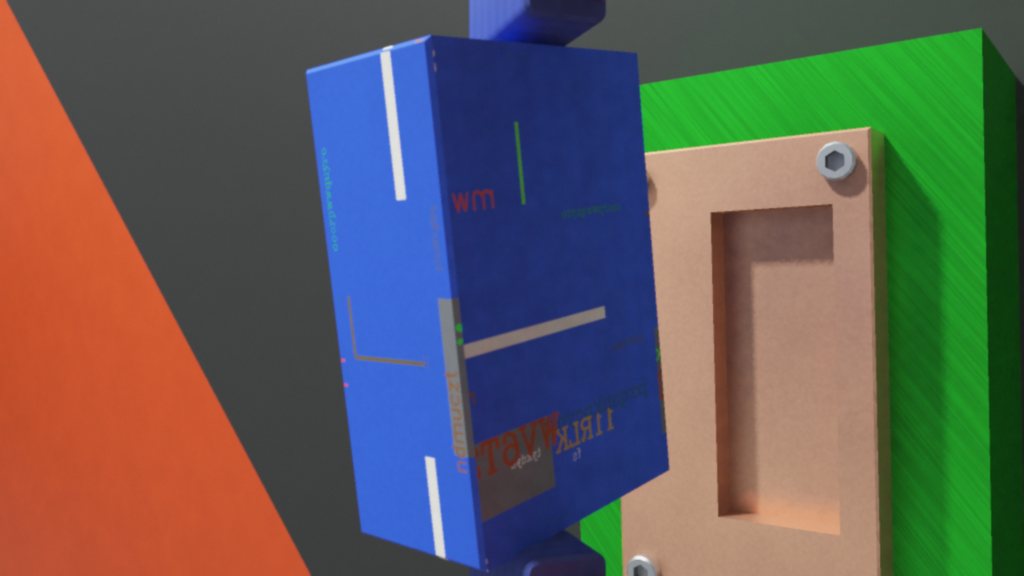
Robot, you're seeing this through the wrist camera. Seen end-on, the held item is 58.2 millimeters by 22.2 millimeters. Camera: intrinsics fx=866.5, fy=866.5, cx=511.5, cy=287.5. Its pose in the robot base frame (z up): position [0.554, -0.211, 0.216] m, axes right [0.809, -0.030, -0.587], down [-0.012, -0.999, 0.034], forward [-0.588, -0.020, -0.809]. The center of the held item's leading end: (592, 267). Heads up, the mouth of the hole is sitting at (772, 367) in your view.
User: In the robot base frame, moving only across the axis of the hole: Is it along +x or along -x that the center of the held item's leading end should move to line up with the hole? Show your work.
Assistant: Move down in the image ≈ 20.8 mm, along [0.16, -0.99, 0.00]
Move farther from the camera ≈ -6.9 mm, along [-0.99, -0.16, 0.00]
x: 20.8 × 0.16 + -6.9 × -0.99 = 10.2 mm
Answer: +x
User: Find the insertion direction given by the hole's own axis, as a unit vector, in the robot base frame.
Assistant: [0.00, 0.00, -1.00]
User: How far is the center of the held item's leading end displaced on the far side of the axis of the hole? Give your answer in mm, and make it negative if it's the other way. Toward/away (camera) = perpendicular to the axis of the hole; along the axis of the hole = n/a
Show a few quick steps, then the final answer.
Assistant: Leading end at (592, 267), hole at (772, 367)
Gap along the axis ≈ 47.1 mm
Pushed straight in, it lands at (718, 263)
Its miss has a component of 35.4 px farther from the camera
Scale that way ≈ 5.11 px/mm
Offset = 35.4 / 5.11 = 6.9 mm
Answer: +6.9
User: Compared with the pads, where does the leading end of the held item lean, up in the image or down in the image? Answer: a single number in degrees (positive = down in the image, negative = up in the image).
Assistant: -9
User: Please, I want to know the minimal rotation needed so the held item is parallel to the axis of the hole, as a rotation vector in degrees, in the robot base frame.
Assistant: [-7, 7, 0]
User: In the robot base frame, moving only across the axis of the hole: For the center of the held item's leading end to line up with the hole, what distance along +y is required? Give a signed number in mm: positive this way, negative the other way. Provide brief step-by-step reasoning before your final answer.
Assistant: Move down in the image ≈ 20.8 mm, along [0.16, -0.99, 0.00]
Move farther from the camera ≈ -6.9 mm, along [-0.99, -0.16, 0.00]
y: 20.8 × -0.99 + -6.9 × -0.16 = -19.5 mm
Answer: -19.5
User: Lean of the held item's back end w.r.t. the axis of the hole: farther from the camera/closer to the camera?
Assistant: Farther
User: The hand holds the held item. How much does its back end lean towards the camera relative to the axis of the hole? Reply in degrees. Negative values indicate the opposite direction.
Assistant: -8
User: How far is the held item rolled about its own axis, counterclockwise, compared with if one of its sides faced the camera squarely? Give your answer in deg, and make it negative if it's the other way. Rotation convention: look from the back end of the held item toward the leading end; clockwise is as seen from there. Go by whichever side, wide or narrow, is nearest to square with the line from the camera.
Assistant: -9
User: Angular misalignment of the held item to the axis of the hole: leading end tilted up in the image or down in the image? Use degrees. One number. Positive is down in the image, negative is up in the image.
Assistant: -5
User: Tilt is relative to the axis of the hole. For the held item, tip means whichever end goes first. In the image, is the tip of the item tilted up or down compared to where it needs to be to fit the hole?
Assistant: up
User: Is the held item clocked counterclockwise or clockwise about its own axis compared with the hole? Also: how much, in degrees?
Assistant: 0°
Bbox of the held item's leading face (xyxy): [520, 57, 668, 464]
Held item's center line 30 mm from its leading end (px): (444, 299)
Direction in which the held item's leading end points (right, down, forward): [0.67, -0.15, 0.73]
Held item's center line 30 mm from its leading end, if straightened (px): (463, 271)
